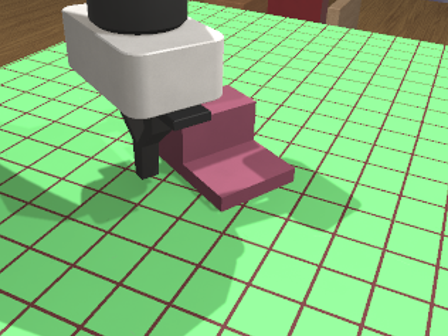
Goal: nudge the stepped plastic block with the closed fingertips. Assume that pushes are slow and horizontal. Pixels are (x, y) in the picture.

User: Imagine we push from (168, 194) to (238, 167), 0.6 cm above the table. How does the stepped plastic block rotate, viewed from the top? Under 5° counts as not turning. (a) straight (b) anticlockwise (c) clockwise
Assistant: b
